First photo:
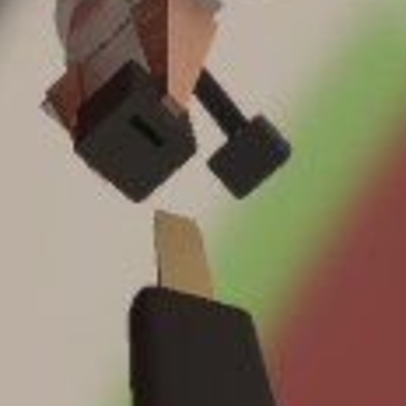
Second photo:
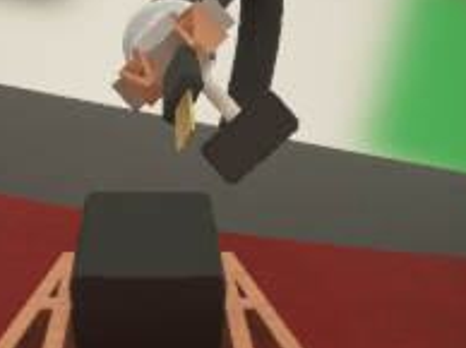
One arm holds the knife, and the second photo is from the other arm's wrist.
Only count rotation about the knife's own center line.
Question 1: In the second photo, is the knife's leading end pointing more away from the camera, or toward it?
Toward
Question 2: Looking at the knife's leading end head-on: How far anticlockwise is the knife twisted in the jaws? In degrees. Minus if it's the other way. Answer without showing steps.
+21
